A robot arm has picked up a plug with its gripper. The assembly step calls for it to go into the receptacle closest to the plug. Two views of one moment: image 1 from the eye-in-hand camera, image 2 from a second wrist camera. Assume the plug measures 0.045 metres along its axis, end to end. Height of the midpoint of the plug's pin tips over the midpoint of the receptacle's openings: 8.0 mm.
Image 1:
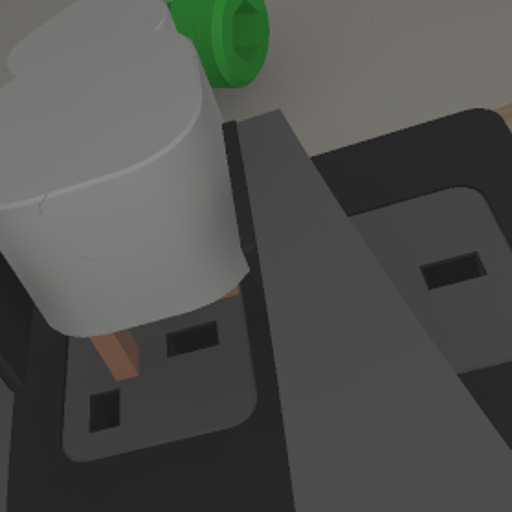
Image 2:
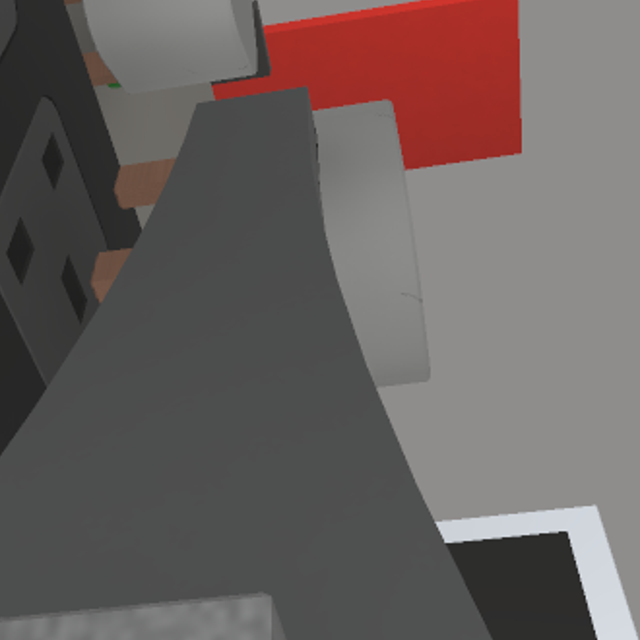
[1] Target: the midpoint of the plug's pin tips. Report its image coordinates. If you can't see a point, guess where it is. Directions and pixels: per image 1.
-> (177, 304)

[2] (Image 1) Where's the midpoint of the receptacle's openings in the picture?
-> (153, 349)

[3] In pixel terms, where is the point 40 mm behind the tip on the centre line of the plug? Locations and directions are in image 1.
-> (90, 133)

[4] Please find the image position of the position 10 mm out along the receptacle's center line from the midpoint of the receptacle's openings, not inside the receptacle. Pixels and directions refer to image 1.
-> (133, 314)

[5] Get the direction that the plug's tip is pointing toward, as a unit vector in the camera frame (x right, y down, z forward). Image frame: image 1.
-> [0.37, 0.74, 0.57]

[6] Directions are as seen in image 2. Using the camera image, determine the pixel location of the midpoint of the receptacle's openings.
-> (59, 253)

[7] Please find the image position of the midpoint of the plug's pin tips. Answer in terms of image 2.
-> (125, 277)

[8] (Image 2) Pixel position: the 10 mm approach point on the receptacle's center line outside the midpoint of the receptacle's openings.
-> (123, 244)

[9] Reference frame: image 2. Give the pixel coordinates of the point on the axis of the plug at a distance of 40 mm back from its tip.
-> (380, 242)

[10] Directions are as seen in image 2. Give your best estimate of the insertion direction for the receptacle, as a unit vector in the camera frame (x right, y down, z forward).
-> [-0.99, 0.14, 0.10]

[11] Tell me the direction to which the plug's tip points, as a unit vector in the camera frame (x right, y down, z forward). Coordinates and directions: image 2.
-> [-0.99, 0.14, 0.10]

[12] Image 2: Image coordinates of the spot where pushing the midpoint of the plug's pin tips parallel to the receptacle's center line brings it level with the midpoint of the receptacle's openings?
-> (76, 283)

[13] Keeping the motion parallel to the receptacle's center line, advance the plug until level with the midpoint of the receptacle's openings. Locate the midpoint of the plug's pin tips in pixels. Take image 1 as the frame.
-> (192, 332)

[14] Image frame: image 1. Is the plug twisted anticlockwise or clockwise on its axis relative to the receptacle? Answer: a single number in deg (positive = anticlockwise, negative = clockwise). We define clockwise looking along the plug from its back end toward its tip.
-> 0

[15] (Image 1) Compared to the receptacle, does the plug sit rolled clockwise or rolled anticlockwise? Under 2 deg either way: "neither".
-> neither

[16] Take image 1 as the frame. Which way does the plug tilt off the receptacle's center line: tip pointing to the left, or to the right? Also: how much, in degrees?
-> 0 deg

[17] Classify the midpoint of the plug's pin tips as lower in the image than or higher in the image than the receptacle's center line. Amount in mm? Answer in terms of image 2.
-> lower, 5.1 mm

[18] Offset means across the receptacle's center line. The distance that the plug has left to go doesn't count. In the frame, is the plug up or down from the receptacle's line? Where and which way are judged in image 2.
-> It's down from the line in the frame.

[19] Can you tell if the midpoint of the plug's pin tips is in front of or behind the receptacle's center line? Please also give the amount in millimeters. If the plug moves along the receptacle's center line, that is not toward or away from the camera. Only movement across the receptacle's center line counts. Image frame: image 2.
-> behind, 5.9 mm

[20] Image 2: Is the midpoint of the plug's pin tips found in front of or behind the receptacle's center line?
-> behind
